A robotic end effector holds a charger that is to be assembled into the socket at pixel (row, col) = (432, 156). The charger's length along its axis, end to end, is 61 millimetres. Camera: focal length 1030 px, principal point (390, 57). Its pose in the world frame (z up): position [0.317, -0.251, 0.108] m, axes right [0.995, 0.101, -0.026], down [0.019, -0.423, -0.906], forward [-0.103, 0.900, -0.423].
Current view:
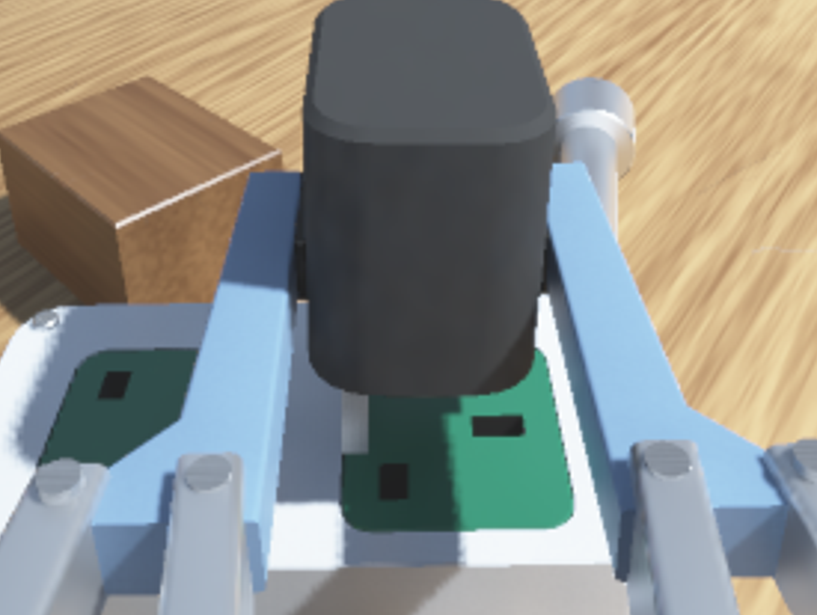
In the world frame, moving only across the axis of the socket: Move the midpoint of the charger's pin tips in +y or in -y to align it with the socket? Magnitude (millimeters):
7.7 mm -y
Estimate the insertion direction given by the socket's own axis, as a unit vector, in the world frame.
[0.00, 0.00, -1.00]
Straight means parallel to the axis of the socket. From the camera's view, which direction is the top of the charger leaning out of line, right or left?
Right
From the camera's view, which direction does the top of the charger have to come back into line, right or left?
Left
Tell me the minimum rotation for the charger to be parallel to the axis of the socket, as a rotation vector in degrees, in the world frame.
[0, -2, 0]
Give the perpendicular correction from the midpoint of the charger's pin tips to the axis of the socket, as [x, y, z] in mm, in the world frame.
[-41.6, -7.7, 0.0]
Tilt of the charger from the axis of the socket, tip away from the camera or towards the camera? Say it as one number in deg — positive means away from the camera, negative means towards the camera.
+1
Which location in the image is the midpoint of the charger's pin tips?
(414, 388)
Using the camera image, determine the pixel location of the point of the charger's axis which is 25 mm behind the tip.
(418, 262)
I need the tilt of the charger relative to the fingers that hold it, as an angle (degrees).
90
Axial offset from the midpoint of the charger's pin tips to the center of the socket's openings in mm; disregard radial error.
5.0 mm
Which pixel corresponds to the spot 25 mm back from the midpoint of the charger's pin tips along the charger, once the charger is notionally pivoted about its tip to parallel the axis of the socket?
(411, 262)
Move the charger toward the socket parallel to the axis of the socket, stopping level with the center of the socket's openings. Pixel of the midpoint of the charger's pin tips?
(415, 411)
